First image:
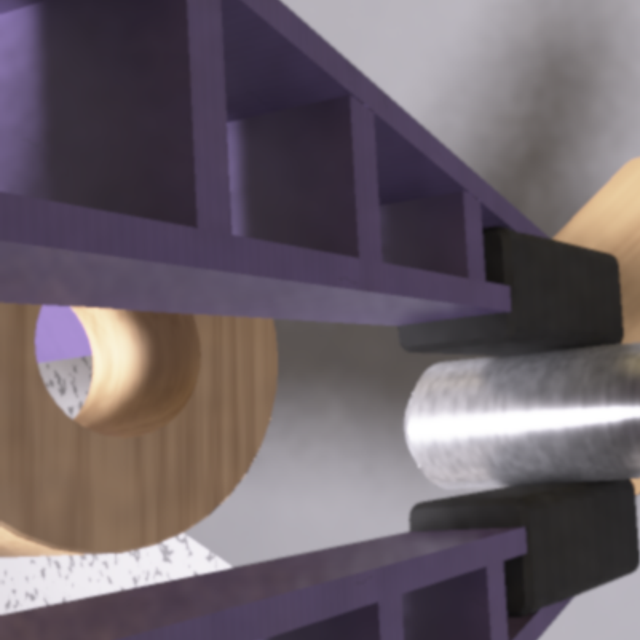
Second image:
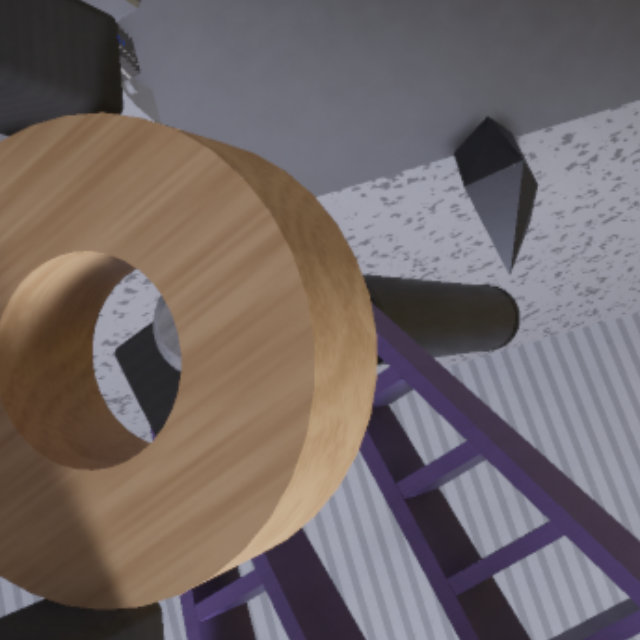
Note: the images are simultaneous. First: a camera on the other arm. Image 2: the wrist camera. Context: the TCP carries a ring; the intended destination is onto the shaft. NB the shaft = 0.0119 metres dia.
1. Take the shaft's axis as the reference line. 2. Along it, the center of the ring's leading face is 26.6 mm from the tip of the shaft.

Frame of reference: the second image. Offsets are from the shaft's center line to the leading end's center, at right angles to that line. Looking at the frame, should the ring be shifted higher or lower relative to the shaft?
Higher
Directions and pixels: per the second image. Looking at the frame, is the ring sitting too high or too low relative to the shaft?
Too low
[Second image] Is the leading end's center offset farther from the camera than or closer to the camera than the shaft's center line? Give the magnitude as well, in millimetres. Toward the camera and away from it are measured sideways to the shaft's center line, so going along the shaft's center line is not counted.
Closer, 12.6 mm
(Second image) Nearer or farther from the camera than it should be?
nearer
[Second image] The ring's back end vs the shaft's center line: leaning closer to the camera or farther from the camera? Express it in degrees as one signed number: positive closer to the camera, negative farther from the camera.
0
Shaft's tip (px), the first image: (431, 426)
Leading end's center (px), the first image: (125, 348)
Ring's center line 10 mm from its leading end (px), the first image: (45, 357)
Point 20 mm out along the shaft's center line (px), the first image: (260, 440)
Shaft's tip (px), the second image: (189, 324)
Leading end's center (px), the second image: (173, 353)
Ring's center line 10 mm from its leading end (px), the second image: (114, 358)
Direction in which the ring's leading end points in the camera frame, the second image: [0.39, 0.00, 0.92]
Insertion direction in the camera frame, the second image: [0.40, 0.01, 0.92]
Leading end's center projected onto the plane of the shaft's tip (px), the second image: (291, 344)
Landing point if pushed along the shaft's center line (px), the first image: (362, 319)
